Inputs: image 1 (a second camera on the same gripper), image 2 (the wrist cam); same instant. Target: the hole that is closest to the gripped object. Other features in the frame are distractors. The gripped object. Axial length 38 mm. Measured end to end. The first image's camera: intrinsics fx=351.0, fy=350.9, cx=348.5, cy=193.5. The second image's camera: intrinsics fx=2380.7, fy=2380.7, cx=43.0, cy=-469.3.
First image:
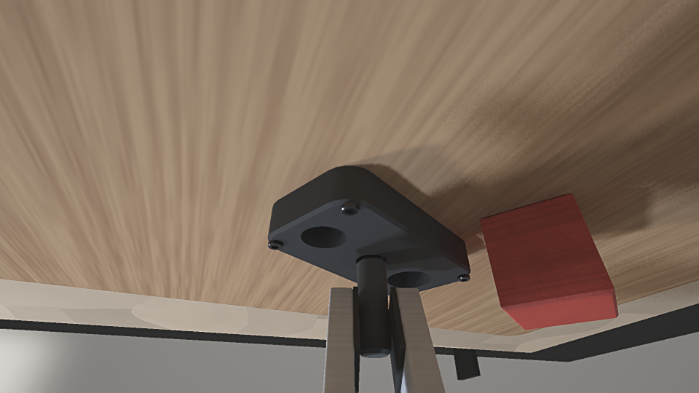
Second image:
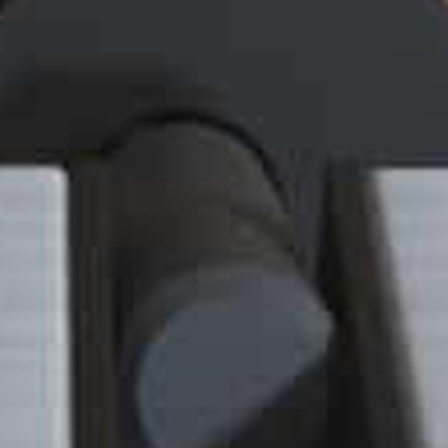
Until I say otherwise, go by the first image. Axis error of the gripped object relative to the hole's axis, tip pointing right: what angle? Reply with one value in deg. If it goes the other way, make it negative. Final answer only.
0
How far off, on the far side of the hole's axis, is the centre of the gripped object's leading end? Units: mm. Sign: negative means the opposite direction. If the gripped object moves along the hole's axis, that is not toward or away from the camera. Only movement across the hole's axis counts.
0.0
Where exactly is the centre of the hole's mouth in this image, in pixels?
(371, 261)
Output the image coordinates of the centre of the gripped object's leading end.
(371, 261)
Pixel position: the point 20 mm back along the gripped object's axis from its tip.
(372, 307)
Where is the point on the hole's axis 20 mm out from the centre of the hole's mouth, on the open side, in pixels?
(373, 306)
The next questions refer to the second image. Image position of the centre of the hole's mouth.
(181, 211)
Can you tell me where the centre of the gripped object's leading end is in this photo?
(180, 211)
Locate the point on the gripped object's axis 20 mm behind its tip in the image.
(204, 294)
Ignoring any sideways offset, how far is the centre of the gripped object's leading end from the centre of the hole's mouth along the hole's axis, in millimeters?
0.2 mm
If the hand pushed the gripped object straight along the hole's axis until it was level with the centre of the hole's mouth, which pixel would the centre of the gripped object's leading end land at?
(180, 211)
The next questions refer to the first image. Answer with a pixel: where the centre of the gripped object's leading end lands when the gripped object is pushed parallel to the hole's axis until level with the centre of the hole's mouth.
(371, 261)
